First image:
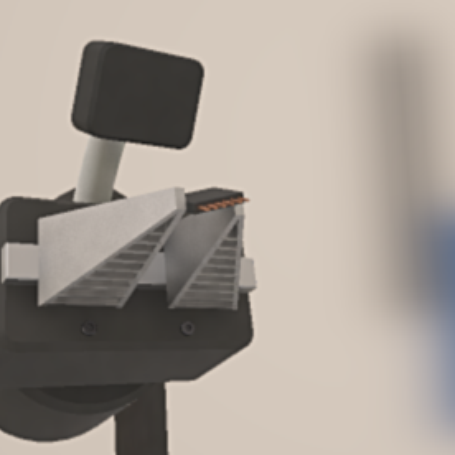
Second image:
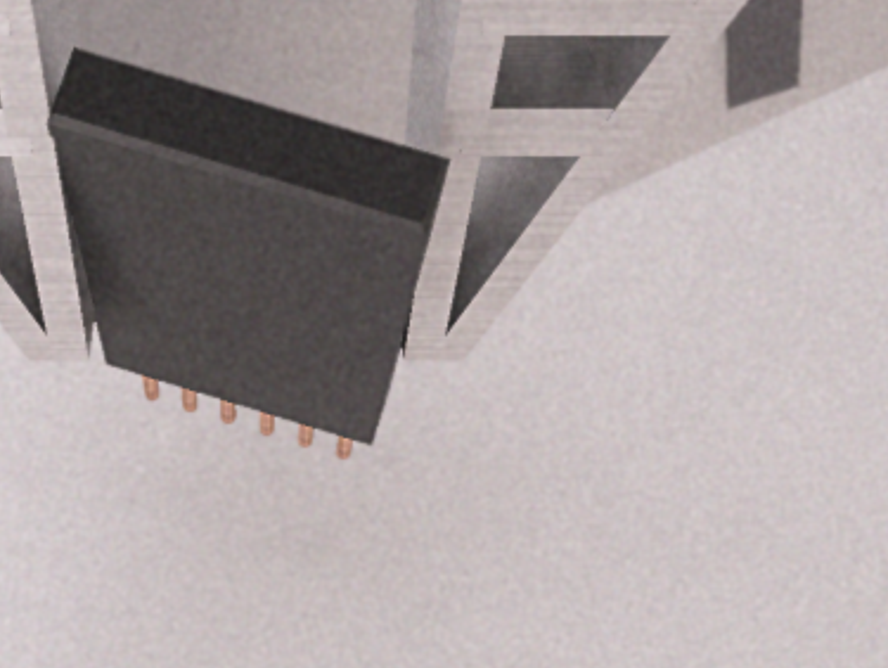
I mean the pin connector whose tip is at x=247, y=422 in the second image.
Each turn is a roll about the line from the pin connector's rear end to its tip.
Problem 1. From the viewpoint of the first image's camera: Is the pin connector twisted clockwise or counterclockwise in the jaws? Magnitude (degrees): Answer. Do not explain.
Counterclockwise, 18°
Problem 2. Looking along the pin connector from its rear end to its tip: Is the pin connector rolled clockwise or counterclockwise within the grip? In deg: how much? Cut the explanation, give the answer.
Clockwise, 18°
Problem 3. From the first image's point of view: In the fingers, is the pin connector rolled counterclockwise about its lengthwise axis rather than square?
Yes
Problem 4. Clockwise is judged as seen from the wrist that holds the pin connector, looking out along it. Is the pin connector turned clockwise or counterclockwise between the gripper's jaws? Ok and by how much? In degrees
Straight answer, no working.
Clockwise, 18°
